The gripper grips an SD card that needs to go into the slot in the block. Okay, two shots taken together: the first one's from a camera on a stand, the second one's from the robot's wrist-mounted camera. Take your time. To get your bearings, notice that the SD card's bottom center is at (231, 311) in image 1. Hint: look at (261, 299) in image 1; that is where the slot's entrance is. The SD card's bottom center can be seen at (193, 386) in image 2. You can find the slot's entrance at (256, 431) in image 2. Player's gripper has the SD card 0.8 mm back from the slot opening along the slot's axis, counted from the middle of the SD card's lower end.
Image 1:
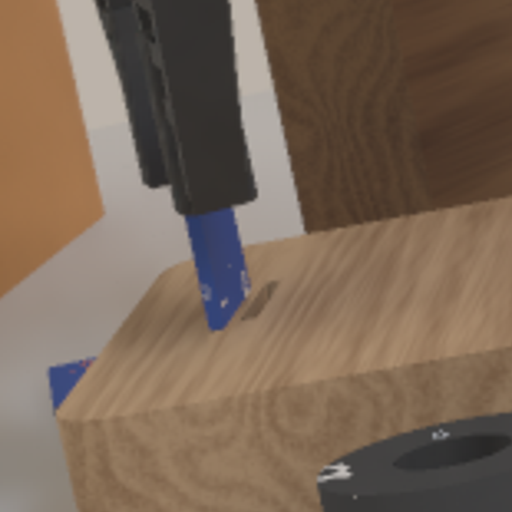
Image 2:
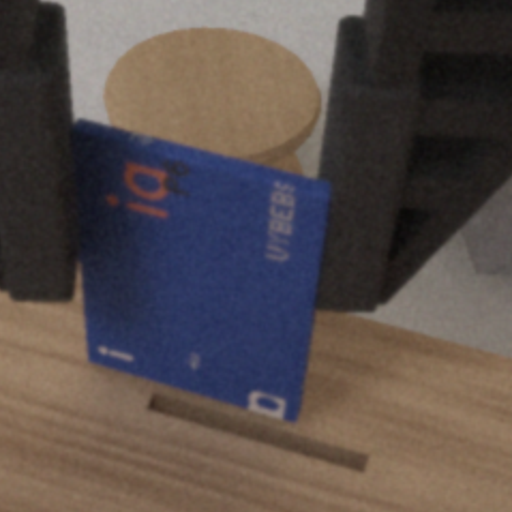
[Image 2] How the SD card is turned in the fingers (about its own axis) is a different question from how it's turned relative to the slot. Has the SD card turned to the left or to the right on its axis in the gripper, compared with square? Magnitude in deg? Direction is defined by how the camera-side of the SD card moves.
18.9° left
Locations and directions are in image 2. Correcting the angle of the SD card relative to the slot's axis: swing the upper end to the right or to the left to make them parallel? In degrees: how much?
0.0°
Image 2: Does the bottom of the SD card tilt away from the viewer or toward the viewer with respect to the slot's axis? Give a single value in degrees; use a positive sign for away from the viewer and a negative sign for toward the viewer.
0.0
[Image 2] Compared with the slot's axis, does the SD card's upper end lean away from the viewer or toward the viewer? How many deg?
0.0°
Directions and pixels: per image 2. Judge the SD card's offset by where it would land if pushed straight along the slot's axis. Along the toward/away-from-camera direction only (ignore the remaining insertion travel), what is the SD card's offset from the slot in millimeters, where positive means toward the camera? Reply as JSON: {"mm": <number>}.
{"mm": -5.1}
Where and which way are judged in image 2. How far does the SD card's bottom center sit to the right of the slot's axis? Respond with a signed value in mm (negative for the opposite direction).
-7.1
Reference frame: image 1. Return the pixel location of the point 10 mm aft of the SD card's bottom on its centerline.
(215, 241)
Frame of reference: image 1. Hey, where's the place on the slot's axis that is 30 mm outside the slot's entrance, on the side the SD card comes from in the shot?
(215, 91)
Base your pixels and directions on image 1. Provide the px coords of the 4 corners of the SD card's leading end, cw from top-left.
(237, 293), (251, 290), (224, 329), (209, 332)
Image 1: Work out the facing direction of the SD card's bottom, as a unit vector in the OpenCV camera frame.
[0.20, 0.96, 0.20]
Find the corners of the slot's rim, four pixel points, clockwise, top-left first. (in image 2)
(154, 392), (369, 455), (363, 473), (145, 409)
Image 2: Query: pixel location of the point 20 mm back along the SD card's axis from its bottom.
(197, 254)
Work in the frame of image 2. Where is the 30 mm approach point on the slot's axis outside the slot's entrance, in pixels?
(278, 224)
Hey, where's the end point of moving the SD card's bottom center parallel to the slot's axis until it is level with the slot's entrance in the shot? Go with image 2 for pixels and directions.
(193, 390)
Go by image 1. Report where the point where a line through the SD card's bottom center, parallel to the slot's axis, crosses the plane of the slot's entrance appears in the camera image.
(232, 316)
